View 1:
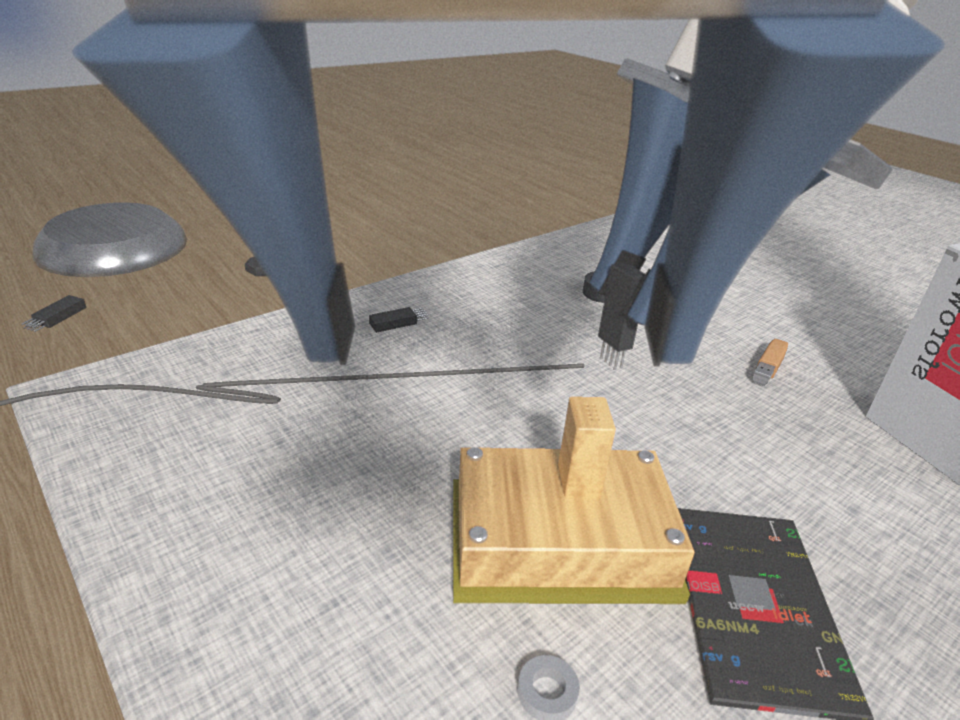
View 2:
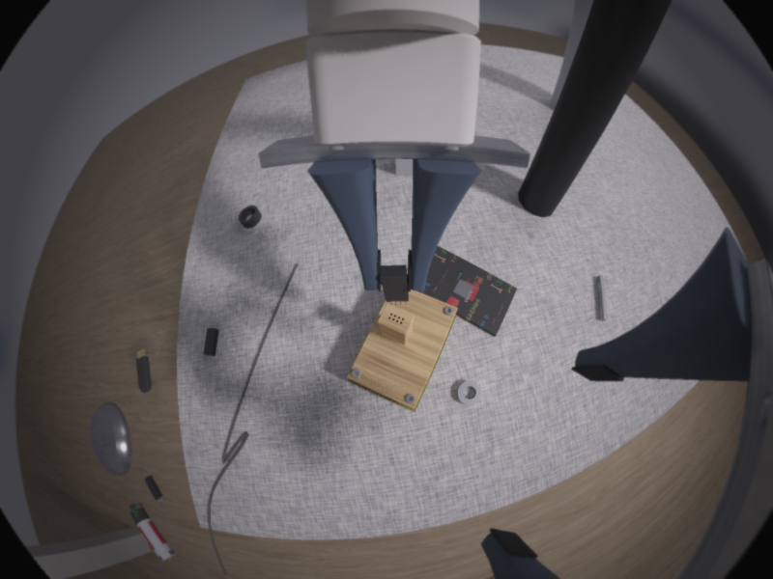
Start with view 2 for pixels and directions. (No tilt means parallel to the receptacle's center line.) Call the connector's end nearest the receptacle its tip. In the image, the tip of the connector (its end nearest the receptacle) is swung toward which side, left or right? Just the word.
right
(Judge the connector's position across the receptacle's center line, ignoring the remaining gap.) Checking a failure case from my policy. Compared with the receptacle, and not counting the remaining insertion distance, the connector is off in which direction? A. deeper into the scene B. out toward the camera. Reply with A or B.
A
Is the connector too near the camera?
No
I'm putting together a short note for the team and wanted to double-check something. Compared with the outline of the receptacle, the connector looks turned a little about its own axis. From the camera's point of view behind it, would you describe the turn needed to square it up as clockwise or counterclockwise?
Clockwise
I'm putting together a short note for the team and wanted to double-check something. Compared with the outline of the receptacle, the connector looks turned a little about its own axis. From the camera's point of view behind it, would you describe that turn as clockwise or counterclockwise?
Counterclockwise
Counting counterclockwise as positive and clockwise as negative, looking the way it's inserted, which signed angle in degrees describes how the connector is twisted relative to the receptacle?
24°
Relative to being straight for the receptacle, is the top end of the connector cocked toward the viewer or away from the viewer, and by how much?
Away from the viewer, 3°
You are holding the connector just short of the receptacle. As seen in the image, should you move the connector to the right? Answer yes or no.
No
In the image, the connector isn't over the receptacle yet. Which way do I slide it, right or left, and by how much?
Left, 2.1 mm
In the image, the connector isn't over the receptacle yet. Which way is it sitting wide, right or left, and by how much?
Right, 2.1 mm
